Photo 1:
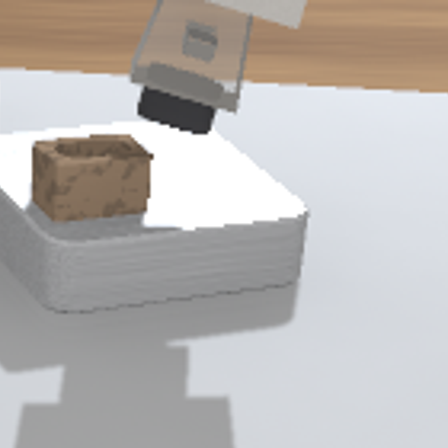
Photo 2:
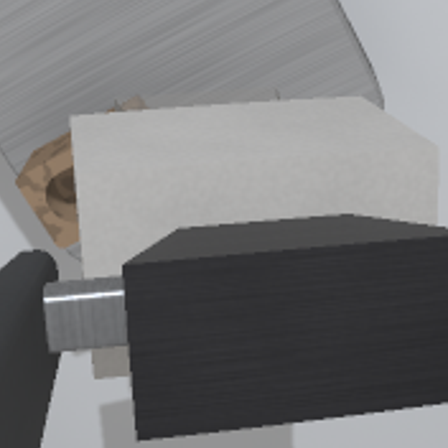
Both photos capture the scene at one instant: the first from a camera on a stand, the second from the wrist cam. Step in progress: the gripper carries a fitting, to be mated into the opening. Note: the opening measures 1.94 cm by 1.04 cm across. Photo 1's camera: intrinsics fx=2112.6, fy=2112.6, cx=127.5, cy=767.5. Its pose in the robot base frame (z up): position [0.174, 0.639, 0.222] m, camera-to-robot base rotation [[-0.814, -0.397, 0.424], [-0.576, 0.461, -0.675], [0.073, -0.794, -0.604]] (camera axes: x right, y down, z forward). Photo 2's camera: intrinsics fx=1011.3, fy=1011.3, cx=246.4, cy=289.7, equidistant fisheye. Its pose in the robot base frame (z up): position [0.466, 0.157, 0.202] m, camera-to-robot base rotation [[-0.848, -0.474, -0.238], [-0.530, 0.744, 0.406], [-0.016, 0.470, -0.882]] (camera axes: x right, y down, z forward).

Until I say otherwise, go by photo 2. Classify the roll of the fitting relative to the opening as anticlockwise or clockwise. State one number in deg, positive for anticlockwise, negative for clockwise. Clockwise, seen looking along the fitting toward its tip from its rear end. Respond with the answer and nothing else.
-27

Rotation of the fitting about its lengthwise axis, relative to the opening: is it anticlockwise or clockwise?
Clockwise

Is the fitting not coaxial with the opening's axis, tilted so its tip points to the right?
No

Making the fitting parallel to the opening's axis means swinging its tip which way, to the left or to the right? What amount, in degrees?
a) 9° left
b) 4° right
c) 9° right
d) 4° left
c

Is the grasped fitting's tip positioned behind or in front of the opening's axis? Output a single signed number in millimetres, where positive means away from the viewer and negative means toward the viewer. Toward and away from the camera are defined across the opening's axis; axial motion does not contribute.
-16

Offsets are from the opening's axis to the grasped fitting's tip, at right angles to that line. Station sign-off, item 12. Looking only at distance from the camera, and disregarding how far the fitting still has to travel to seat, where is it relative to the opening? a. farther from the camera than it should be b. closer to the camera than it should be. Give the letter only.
b

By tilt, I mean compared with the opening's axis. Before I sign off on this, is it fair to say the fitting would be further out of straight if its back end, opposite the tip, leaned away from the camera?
No
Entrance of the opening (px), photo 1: (93, 148)
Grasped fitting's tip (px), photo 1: (172, 123)
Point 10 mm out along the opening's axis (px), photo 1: (95, 107)
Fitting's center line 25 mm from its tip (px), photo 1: (202, 20)
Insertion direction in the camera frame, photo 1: [-0.07, 0.79, 0.60]
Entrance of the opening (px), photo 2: (93, 185)
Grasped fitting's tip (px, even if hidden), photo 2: (191, 139)
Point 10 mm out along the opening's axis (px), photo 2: (84, 207)
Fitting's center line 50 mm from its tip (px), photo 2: (244, 228)
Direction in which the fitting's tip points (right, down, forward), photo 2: [-0.19, -0.37, 0.91]
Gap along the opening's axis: 4 mm
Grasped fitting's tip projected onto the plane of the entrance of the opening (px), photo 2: (193, 131)
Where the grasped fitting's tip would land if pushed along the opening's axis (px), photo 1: (171, 139)
